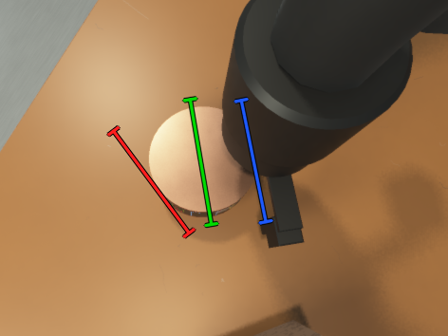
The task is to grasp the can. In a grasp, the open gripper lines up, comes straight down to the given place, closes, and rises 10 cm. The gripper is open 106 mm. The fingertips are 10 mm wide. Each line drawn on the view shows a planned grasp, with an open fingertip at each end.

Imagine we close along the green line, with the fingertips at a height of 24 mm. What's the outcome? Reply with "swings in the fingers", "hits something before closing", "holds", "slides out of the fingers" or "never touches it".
holds
